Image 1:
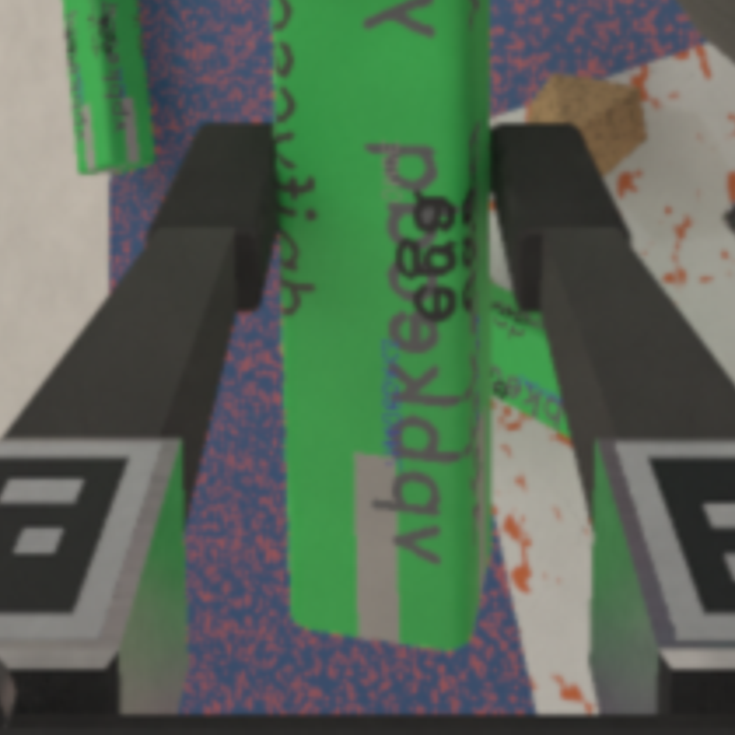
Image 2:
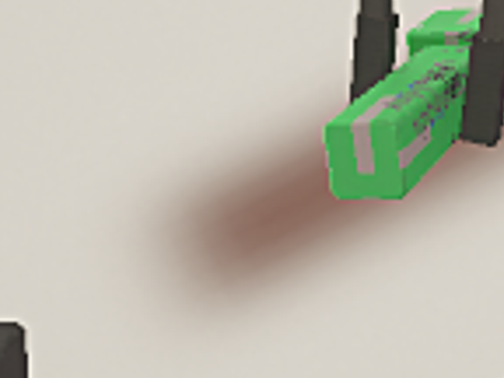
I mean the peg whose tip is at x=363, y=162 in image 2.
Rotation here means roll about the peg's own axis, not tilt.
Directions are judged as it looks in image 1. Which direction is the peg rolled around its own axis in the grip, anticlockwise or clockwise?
Clockwise
